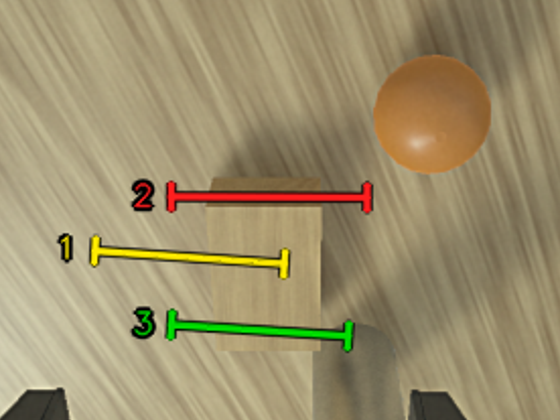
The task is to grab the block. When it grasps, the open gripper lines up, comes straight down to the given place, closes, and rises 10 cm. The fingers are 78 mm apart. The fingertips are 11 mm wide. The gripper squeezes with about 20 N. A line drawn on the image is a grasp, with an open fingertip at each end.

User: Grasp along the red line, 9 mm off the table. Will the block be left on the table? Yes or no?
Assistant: No
